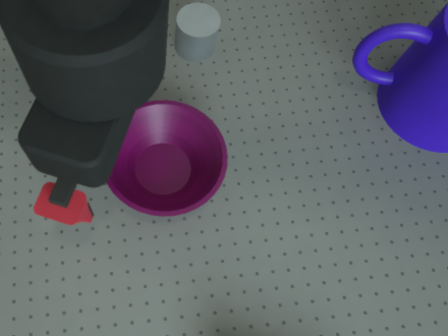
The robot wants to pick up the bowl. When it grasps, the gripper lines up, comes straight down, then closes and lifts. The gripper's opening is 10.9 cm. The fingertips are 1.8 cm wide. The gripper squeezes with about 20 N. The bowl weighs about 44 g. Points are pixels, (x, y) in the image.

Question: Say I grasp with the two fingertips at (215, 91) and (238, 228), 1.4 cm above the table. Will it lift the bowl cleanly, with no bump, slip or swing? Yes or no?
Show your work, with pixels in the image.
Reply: Way in: clear.
The fingers overlap it by 1.4 cm from their tips.
They meet a corner or a slope.
That's too steep for friction to hold.
Answer: No
